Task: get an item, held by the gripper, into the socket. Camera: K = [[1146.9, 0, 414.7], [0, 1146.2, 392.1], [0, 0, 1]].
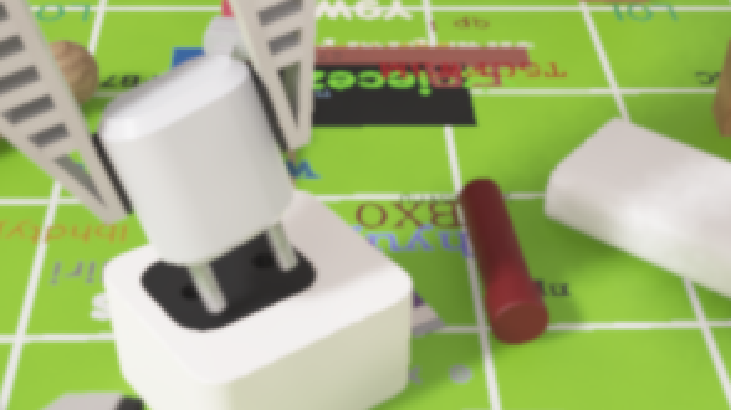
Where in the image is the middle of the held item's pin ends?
(253, 286)
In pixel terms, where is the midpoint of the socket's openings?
(229, 276)
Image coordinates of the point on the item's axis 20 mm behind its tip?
(221, 212)
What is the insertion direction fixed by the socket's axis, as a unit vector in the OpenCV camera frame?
[-0.04, 0.71, 0.71]
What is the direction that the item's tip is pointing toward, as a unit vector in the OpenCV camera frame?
[0.25, 0.74, 0.63]
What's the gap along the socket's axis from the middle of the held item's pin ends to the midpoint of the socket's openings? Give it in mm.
4 mm
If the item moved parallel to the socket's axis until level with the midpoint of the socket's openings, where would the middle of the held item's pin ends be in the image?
(254, 300)
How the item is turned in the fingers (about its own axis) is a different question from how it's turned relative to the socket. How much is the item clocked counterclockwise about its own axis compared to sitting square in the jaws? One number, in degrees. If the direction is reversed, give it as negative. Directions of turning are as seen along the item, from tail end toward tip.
15
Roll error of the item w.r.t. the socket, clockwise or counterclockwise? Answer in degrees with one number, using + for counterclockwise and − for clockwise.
-3
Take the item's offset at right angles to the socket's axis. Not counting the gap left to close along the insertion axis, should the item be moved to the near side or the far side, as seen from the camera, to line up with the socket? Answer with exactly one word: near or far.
far
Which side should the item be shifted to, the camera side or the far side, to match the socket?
The far side, 9 mm.
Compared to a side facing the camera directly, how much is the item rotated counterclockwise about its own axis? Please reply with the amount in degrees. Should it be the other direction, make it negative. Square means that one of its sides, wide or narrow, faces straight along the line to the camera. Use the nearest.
16
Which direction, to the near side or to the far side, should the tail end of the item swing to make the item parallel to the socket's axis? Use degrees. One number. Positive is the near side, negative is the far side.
7
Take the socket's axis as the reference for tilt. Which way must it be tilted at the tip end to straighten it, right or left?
left
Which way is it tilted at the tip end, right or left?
right
